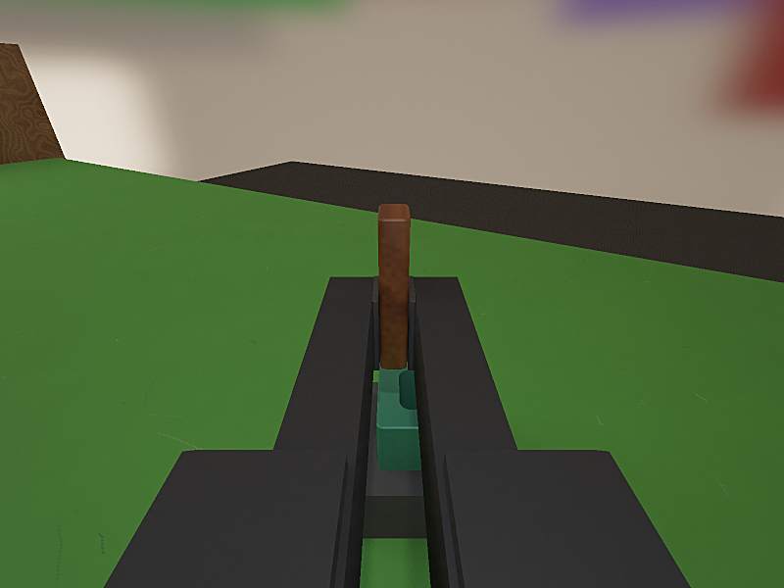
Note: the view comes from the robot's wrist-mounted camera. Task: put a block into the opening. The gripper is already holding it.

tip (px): [393, 355]
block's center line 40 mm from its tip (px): [393, 237]
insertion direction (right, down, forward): [0.00, 0.87, 0.49]
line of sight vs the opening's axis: 46.3°
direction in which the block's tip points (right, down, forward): [0.00, 0.87, 0.49]

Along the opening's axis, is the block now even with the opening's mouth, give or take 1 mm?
no
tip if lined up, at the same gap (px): [418, 360]
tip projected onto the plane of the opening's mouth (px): [393, 383]

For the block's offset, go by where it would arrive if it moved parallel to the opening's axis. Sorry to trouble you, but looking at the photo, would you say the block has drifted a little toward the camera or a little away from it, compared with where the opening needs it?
away

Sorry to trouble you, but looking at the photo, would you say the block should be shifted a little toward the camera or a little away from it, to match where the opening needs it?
toward

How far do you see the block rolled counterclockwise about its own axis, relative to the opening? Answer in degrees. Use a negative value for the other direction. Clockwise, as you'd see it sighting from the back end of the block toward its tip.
0.0

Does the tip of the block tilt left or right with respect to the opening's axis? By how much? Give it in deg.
left, 0.1°
